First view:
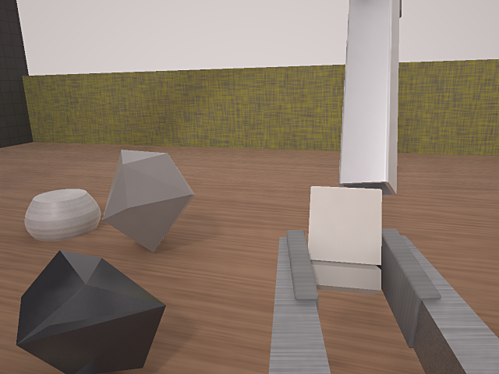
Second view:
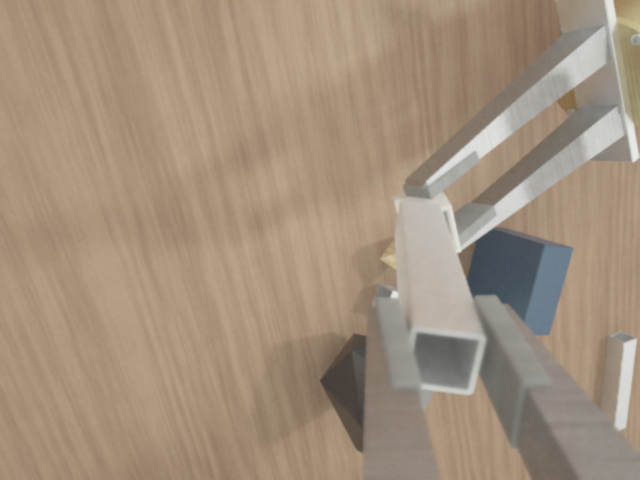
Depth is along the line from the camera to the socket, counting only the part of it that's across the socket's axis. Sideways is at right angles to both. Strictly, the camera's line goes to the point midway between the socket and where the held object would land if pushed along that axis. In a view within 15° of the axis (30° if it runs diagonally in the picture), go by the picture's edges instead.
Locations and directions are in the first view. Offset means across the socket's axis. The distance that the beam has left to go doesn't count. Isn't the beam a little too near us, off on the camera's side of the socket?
No
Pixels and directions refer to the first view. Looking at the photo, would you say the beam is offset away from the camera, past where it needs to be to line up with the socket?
Yes
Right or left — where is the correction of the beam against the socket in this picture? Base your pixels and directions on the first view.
Left
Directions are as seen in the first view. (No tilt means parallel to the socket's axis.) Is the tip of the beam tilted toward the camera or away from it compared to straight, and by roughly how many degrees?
Toward the camera, 4°
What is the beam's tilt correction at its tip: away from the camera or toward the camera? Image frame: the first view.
The tip needs 4° away from the camera.
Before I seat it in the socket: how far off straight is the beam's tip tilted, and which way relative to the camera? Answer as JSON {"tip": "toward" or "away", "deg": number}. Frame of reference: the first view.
{"tip": "toward", "deg": 4}
